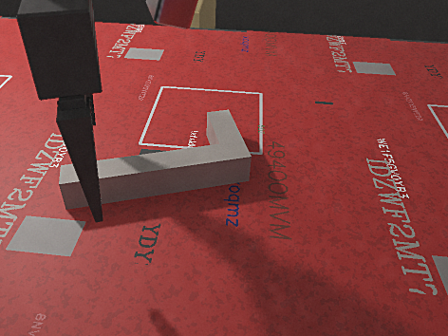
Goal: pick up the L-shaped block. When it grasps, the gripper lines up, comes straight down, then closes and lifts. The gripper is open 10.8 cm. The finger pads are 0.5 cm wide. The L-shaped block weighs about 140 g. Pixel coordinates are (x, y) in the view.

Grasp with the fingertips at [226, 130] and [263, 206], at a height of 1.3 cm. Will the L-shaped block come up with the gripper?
No
